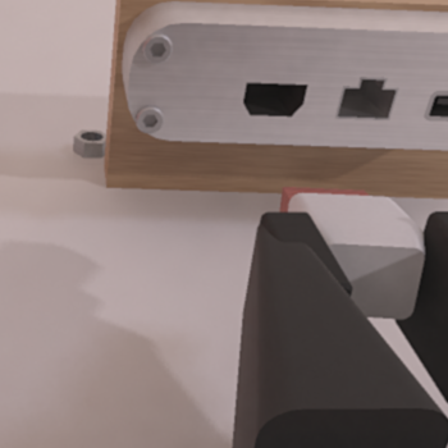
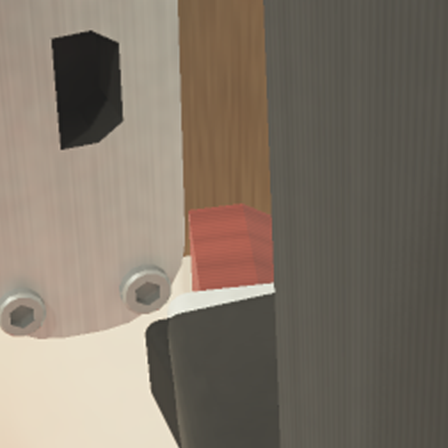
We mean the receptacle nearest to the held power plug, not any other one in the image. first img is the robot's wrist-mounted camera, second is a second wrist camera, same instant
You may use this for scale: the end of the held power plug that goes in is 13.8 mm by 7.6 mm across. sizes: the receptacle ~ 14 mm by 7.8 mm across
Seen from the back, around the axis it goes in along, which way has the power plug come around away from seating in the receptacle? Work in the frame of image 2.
Counterclockwise
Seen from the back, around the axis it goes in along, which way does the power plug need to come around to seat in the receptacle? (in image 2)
Clockwise
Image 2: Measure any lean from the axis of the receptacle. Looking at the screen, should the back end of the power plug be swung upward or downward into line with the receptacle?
upward
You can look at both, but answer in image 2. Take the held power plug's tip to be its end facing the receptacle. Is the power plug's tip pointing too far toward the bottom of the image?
No
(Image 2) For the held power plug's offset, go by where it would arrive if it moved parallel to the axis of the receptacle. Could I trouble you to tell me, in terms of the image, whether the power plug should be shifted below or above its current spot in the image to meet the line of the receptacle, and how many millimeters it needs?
Above, 2 mm
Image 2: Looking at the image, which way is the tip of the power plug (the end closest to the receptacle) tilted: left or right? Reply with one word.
right
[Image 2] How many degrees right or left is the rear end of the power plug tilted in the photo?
9° left.
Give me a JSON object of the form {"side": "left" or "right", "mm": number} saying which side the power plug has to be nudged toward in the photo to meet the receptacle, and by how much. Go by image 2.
{"side": "left", "mm": 4}
